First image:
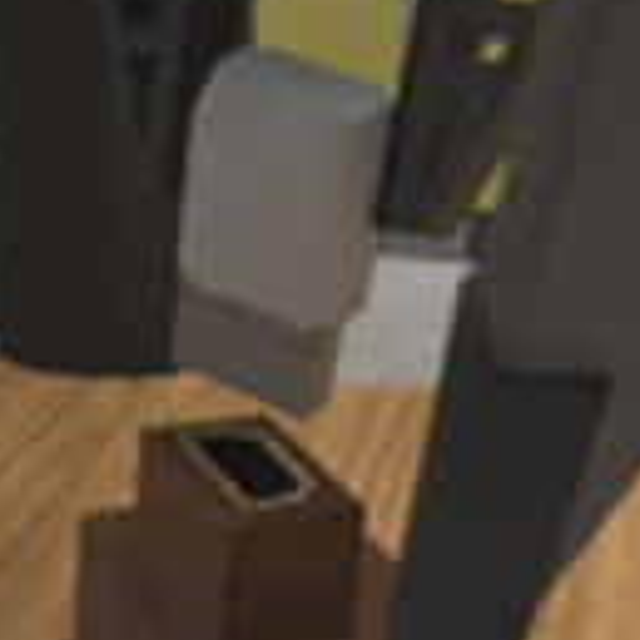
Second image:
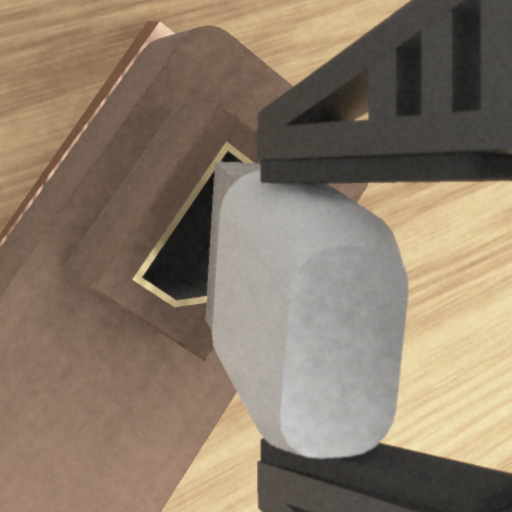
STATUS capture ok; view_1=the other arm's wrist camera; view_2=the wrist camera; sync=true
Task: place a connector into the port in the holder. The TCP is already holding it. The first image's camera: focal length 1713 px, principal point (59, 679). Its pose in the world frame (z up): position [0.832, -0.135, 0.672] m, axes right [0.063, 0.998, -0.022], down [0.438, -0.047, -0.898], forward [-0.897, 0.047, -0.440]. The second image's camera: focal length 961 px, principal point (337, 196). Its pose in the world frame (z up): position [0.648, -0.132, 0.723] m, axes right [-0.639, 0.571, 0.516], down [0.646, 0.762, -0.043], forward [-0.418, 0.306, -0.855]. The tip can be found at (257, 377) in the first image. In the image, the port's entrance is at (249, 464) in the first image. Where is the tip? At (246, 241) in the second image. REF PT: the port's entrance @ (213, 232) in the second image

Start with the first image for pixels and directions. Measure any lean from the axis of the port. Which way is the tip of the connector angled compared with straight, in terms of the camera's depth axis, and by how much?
Away from the camera, 12°
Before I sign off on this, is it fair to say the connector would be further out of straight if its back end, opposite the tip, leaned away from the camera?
No
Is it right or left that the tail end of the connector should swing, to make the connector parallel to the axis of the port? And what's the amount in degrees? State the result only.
Left, 3°
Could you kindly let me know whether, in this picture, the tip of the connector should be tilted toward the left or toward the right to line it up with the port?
The tip should be tilted toward the right.
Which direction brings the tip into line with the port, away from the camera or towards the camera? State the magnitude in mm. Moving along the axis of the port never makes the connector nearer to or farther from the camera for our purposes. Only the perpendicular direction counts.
0 mm
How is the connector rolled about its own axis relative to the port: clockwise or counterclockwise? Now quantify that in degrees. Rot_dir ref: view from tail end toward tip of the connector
Counterclockwise, 34°
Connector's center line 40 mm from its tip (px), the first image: (300, 100)
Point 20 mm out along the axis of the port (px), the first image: (261, 329)
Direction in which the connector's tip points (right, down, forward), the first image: [-0.05, 0.71, 0.70]
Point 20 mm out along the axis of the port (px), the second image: (265, 247)
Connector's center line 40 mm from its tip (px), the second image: (337, 345)
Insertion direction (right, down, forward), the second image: [-0.45, -0.06, 0.89]
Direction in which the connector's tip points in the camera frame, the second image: [-0.31, -0.21, 0.93]
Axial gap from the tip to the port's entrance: 13 mm
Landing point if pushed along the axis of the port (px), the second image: (213, 232)
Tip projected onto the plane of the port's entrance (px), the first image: (249, 464)
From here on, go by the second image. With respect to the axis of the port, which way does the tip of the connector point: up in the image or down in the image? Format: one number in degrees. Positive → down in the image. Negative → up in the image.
-10
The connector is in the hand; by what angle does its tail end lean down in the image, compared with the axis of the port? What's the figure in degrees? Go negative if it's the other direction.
10
